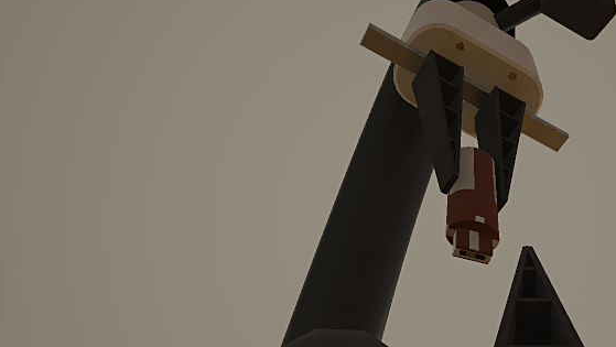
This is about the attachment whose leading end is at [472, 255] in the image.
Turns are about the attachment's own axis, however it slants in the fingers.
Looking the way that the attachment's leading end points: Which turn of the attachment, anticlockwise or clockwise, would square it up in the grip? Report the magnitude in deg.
anticlockwise, 14 degrees

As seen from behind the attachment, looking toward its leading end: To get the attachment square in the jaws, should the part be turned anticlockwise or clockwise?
anticlockwise
